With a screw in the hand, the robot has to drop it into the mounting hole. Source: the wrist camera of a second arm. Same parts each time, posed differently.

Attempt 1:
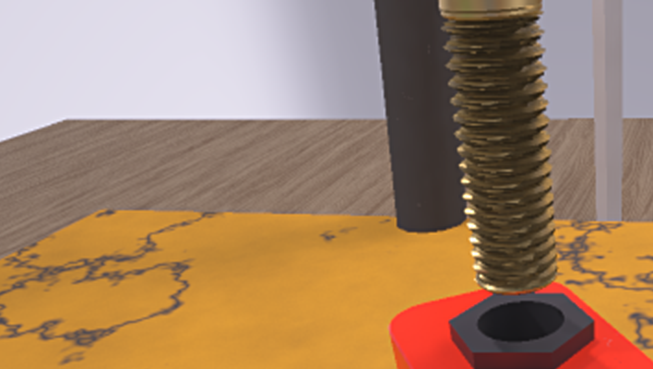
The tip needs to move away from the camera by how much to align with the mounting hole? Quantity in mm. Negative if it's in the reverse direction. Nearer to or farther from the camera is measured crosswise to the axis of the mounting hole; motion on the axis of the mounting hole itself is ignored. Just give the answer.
0
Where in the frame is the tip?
x=516, y=278
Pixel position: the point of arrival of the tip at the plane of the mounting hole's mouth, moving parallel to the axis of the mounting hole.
x=520, y=320

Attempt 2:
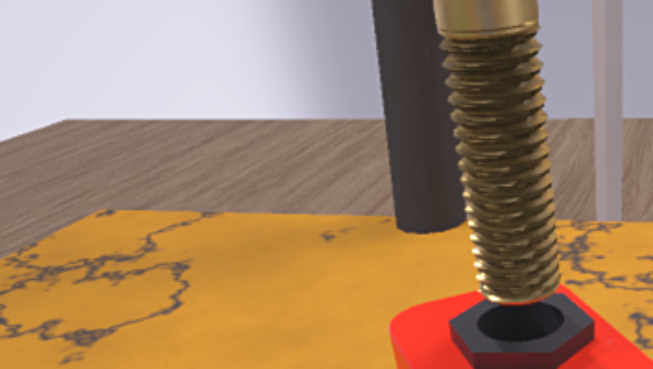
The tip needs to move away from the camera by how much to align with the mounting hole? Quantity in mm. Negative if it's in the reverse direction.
0
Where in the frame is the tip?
x=520, y=287
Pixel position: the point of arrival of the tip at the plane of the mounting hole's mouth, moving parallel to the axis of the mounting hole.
x=523, y=319

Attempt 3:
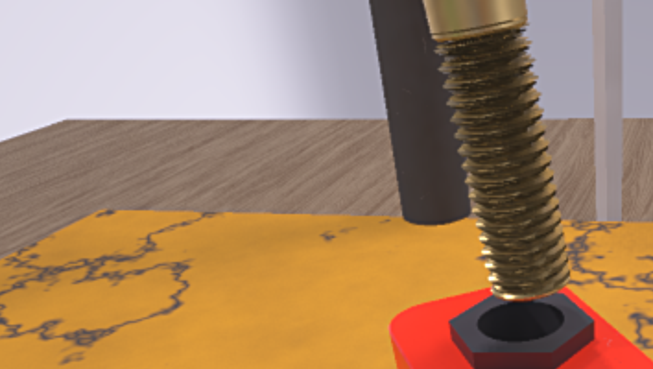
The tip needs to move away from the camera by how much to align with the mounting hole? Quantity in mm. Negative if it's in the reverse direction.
-2
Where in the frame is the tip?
x=531, y=285
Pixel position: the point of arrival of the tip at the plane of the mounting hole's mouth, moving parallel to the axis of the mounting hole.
x=534, y=315

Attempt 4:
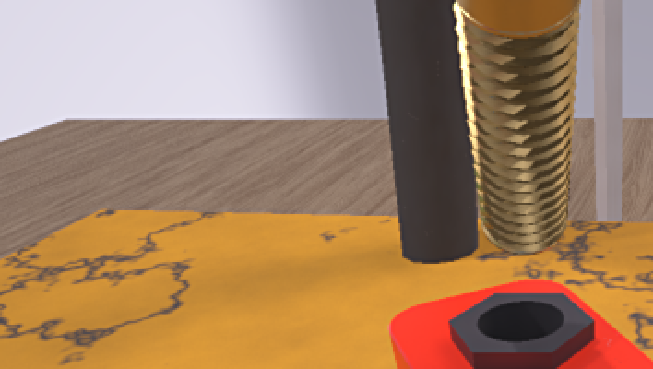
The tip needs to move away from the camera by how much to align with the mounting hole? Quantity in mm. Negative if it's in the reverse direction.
-1
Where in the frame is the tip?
x=524, y=221
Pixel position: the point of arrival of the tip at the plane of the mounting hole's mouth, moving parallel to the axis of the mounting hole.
x=532, y=317

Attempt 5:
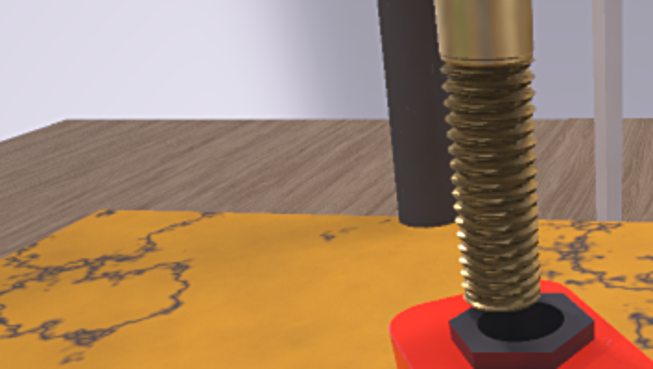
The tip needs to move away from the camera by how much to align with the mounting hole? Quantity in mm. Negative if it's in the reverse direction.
-10
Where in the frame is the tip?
x=502, y=296
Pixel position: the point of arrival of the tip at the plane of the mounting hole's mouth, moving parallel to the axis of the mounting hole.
x=503, y=304

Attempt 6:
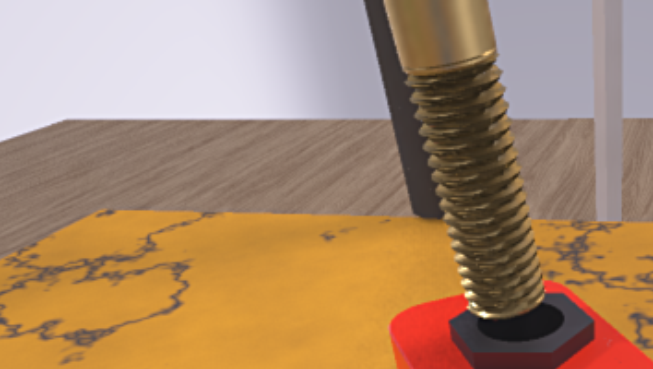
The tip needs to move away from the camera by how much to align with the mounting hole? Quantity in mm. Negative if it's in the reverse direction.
-5
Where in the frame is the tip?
x=507, y=300
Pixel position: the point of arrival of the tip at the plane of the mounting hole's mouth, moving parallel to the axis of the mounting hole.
x=508, y=312

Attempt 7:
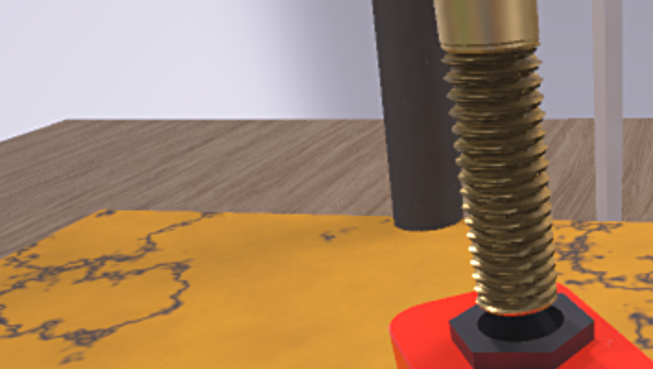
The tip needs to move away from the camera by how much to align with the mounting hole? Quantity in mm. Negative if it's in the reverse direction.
0
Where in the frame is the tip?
x=517, y=299
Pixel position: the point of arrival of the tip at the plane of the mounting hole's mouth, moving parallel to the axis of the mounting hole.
x=519, y=320

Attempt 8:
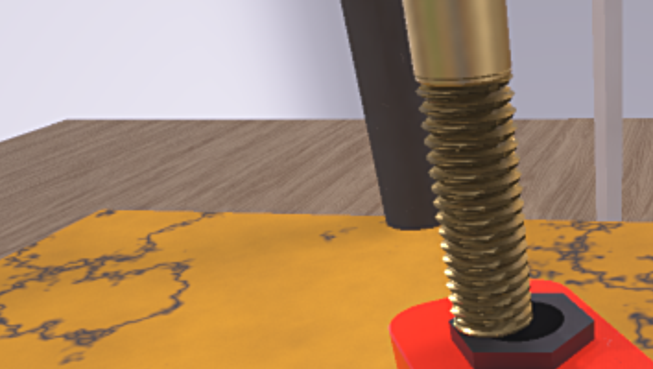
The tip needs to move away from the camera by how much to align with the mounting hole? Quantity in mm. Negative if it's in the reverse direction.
-1
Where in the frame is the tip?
x=493, y=320
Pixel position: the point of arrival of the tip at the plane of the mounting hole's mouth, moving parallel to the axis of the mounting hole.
x=493, y=321
